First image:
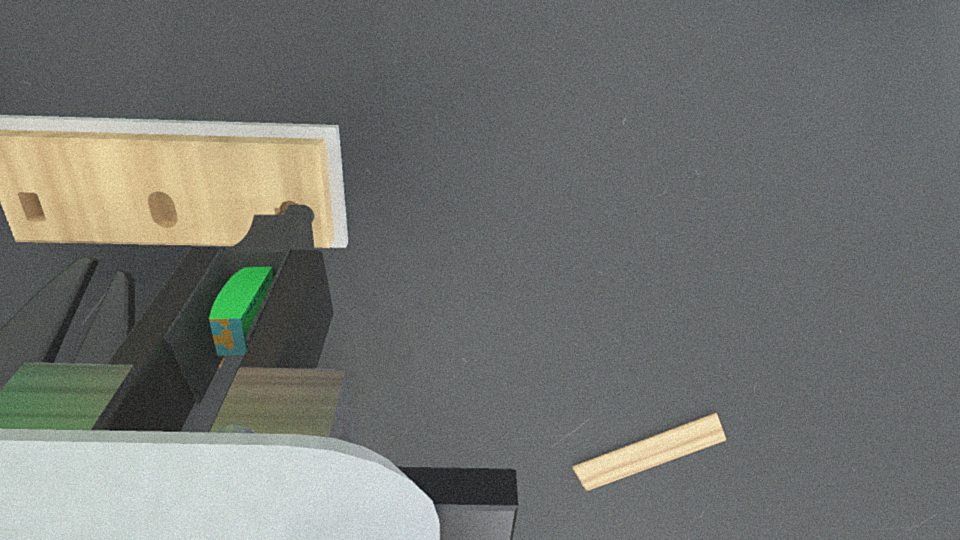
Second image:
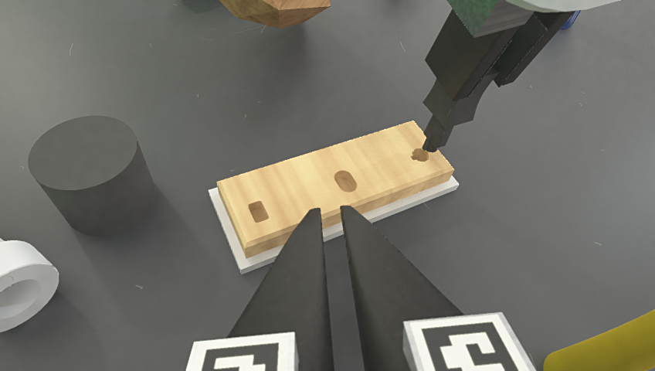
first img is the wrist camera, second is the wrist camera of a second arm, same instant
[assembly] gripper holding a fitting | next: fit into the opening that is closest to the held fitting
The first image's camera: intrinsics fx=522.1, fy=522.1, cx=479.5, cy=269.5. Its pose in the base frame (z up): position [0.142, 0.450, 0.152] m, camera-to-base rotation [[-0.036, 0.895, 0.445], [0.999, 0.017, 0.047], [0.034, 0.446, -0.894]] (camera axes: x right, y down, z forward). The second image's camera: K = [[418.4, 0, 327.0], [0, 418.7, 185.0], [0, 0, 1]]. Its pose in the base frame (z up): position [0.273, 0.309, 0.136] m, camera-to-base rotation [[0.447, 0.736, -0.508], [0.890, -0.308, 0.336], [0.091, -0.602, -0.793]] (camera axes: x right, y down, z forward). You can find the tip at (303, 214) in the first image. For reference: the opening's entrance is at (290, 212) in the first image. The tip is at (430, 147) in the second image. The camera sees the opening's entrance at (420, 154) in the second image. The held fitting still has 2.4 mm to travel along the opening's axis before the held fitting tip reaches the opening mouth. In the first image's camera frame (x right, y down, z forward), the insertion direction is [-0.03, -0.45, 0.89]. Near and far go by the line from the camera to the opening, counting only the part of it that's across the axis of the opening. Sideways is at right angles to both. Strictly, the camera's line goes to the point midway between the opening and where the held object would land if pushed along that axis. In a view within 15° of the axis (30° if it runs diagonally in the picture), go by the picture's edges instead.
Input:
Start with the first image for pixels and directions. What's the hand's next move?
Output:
Tilt the fitting's tail end 2.9° left, pivoting on its tip. Move the fitting 4.3 mm left. Then push it straight in.
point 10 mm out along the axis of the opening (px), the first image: (279, 226)
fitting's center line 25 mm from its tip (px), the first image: (280, 252)
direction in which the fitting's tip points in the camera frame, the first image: [-0.09, -0.45, 0.89]
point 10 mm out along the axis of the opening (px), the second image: (427, 137)
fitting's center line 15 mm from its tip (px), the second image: (443, 119)
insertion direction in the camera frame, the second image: [-0.09, 0.60, 0.79]
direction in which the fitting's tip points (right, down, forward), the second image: [-0.14, 0.62, 0.78]
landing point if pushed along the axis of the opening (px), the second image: (428, 151)
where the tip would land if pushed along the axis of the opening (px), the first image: (305, 211)
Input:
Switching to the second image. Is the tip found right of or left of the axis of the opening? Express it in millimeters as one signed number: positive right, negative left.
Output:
2.4
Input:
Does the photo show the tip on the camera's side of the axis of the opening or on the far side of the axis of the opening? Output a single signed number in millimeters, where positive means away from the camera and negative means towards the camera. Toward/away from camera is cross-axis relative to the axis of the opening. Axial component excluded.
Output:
3.6
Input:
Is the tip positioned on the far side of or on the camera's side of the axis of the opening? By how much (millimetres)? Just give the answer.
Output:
3.6 mm to the far side
